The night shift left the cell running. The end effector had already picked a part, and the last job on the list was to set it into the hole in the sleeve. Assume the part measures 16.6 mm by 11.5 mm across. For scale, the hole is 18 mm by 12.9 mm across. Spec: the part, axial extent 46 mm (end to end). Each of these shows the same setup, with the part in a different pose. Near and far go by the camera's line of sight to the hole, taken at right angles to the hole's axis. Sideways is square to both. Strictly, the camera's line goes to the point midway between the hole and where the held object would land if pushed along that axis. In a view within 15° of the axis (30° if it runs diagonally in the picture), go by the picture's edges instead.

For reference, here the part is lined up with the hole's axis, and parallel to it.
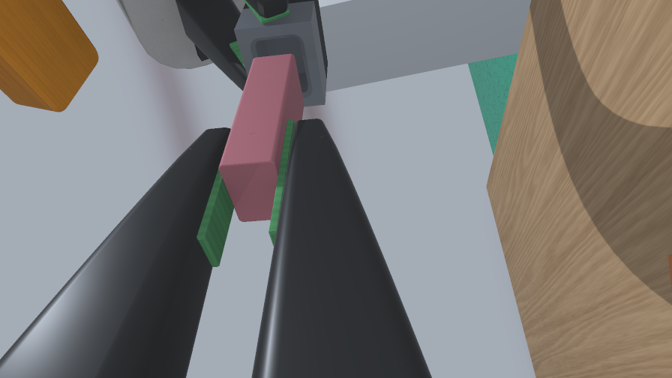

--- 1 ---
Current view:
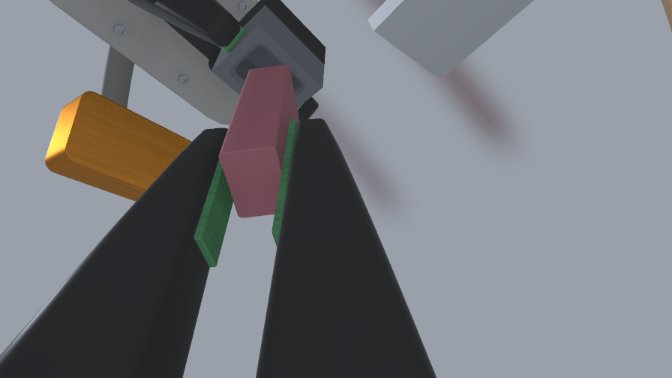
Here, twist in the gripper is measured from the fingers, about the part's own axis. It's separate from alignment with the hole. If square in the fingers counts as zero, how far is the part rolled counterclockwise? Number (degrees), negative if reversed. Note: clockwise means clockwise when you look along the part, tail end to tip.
0
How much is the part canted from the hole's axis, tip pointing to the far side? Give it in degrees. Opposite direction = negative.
8
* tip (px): [274, 94]
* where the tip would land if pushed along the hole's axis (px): [278, 74]

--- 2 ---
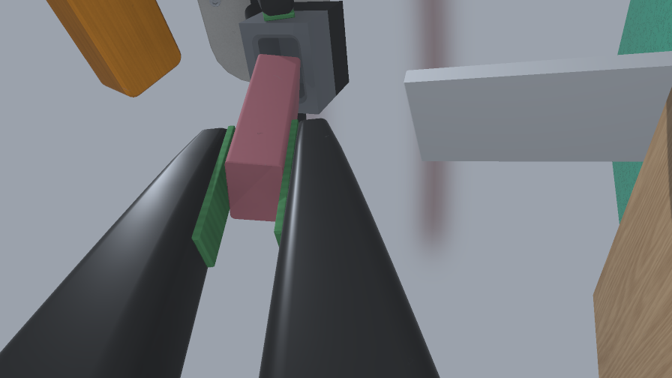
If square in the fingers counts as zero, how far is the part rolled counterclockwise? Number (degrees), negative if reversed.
-12
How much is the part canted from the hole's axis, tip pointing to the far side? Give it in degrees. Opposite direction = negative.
10
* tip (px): [279, 82]
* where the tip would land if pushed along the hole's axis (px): [288, 74]

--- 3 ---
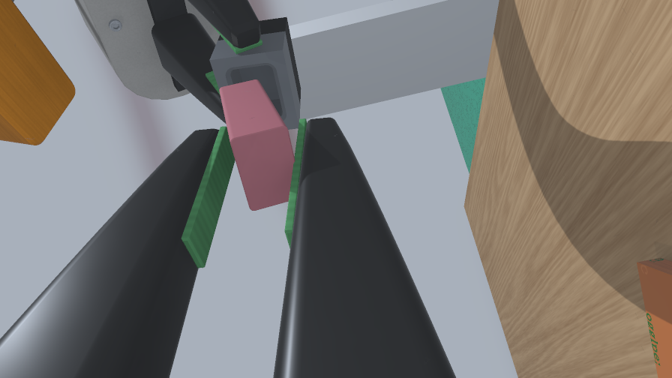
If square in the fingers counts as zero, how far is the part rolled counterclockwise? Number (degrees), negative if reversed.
3
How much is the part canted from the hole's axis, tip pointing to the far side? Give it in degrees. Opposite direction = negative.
17
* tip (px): [246, 111]
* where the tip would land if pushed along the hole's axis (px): [249, 94]

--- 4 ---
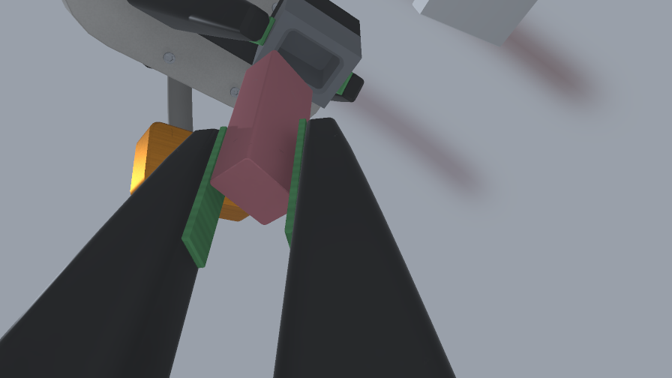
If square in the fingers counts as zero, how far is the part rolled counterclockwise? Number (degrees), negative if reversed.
30
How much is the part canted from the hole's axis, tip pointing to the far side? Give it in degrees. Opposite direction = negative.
0
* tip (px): [279, 81]
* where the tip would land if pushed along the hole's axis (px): [284, 58]

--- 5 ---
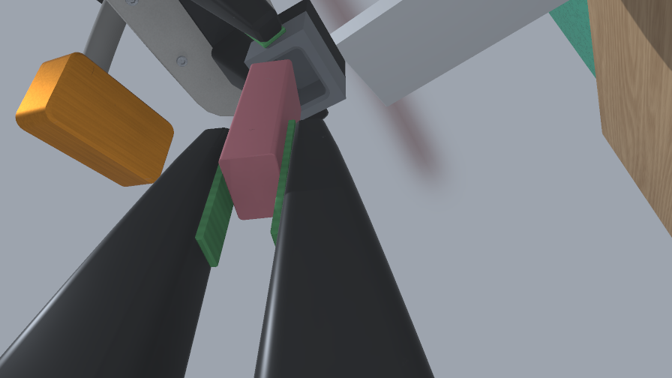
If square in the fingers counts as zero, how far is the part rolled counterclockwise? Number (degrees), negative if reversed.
0
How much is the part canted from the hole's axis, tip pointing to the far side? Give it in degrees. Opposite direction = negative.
3
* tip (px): [276, 88]
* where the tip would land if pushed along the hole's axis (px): [282, 63]

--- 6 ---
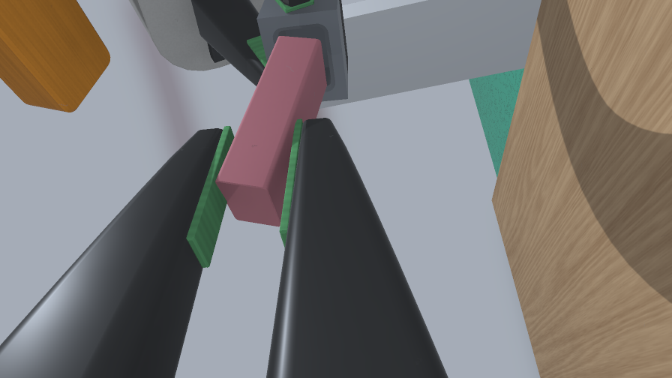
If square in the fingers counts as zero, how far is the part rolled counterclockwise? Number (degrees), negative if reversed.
-3
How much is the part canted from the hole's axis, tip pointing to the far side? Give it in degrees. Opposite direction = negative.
-19
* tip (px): [303, 62]
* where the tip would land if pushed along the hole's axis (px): [305, 52]

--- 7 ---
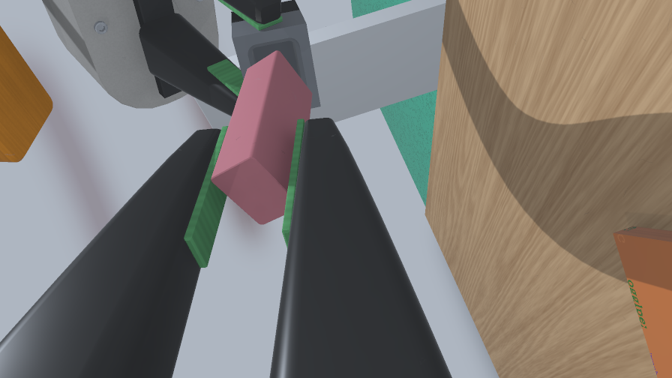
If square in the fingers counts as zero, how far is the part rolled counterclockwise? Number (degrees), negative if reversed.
26
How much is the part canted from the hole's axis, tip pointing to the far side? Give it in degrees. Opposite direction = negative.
-5
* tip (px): [280, 82]
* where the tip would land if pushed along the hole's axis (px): [277, 68]
